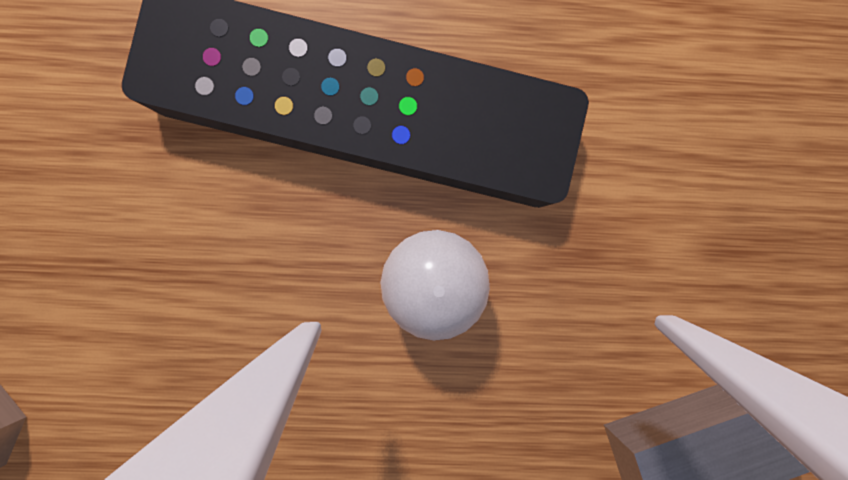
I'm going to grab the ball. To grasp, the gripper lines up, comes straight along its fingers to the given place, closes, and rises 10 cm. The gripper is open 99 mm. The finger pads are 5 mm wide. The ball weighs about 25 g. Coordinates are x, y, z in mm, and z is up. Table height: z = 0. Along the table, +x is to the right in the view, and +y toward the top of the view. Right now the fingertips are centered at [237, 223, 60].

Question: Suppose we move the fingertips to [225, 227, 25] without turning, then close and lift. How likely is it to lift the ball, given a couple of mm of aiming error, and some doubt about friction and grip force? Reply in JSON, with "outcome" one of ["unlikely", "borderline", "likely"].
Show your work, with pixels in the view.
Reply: Open fingertips: [311, 298] and [566, 294]
Their height above the table: 25 mm
Way in: clear.
The fingers overlap it by 16 mm from their tips.
Width at the pads: 40 mm
Once gripped, the pads press on it about 15° from head-on.
Weight: about 25 g
Center of mass: [435, 284]
The pads can hold that.
Answer: {"outcome": "likely"}

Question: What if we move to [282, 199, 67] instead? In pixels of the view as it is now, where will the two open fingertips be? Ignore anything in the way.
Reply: [479, 420] and [824, 411]

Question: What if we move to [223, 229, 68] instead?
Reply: [259, 313] and [622, 307]

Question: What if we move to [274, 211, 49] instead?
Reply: [442, 358] and [740, 351]

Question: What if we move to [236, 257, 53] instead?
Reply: [324, 215] and [636, 212]

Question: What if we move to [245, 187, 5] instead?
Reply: [370, 381] and [593, 376]

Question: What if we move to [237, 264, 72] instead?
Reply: [310, 182] and [682, 179]
